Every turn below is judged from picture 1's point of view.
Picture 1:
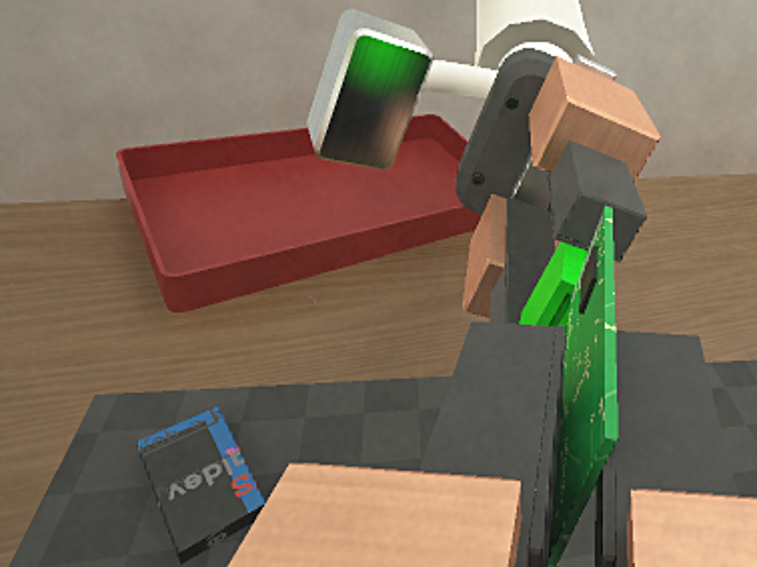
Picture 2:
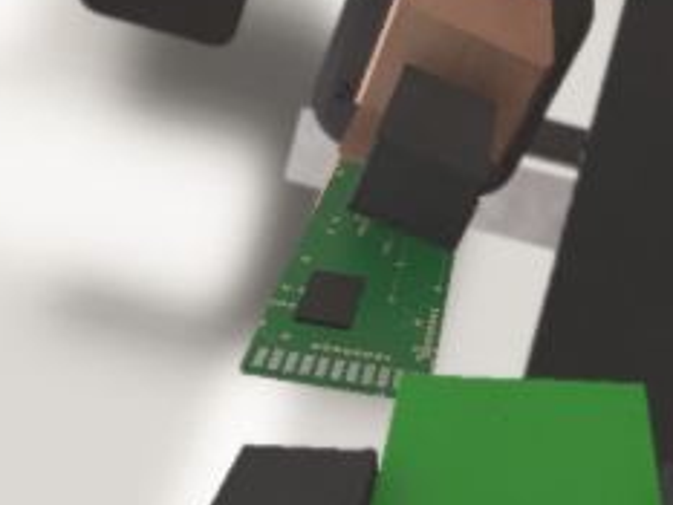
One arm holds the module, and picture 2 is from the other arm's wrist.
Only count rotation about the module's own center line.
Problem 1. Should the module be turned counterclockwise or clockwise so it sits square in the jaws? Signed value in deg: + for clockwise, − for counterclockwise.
-14.9
